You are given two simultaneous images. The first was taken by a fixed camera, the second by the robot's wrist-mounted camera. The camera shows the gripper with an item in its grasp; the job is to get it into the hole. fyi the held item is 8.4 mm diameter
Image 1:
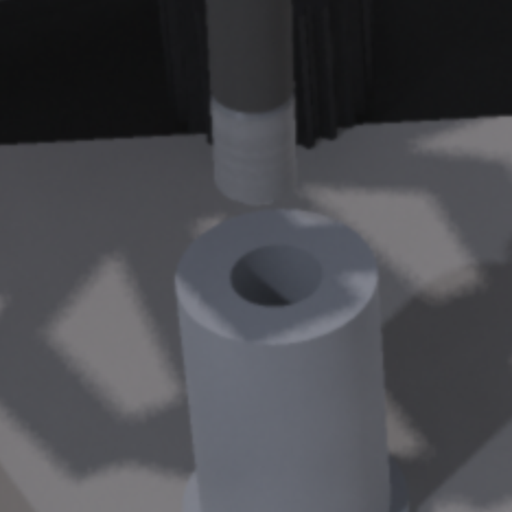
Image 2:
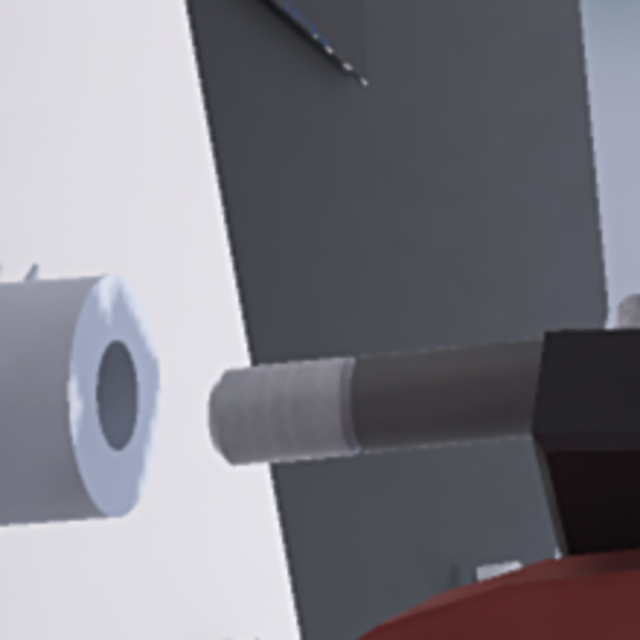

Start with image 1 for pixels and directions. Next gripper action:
Tilt the item's rear end 2 degrees left, pivoting on its leading end. Shift the item 1 mm right and 3 mm toward the camera. Then push it straight in.
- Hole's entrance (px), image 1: (276, 275)
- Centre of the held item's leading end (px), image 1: (255, 185)
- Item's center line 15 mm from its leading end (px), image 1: (251, 67)
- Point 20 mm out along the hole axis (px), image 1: (263, 125)
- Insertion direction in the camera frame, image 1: [0.01, 0.66, 0.75]
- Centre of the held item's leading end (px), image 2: (221, 418)
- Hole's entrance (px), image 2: (118, 395)
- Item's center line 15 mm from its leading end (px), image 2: (392, 401)
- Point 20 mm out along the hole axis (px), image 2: (345, 378)
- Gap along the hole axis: 10 mm
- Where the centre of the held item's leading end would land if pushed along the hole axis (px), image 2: (109, 426)
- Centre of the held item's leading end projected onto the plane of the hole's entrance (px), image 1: (262, 256)

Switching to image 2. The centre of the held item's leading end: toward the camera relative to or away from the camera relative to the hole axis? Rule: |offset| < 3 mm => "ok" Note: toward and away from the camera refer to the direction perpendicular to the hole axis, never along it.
ok

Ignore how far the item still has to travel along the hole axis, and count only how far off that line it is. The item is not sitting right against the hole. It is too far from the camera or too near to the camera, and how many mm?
Too near to the camera, by 2 mm.
